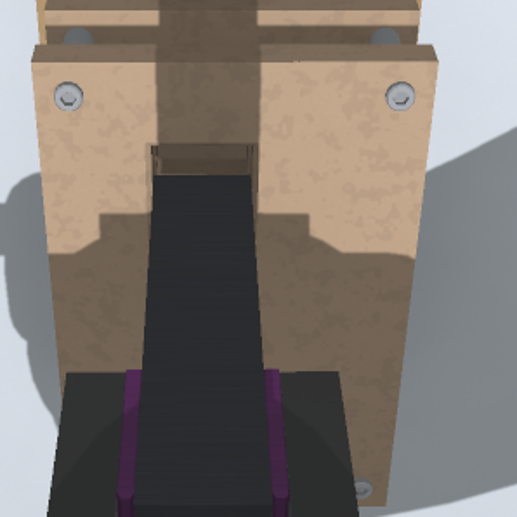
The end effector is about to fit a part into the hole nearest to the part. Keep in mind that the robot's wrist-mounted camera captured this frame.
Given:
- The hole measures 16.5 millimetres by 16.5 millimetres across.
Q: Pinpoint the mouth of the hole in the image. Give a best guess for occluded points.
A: [202, 193]
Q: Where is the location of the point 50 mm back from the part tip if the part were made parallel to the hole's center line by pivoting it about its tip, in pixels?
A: [202, 418]
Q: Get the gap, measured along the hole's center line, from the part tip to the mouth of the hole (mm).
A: 9 mm
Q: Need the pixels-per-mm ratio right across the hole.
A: 6.0
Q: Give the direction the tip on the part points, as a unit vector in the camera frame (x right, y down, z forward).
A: [-0.01, -0.61, 0.79]
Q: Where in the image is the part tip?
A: [202, 216]
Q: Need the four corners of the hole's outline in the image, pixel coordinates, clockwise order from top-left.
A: [150, 148], [253, 148], [251, 235], [153, 236]
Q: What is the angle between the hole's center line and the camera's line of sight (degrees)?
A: 29.7 degrees
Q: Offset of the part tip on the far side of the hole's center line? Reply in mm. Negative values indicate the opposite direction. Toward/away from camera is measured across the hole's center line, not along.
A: -1
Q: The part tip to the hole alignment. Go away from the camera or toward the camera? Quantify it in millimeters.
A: Away, 1 mm
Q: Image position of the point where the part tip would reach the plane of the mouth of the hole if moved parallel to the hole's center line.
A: [202, 188]
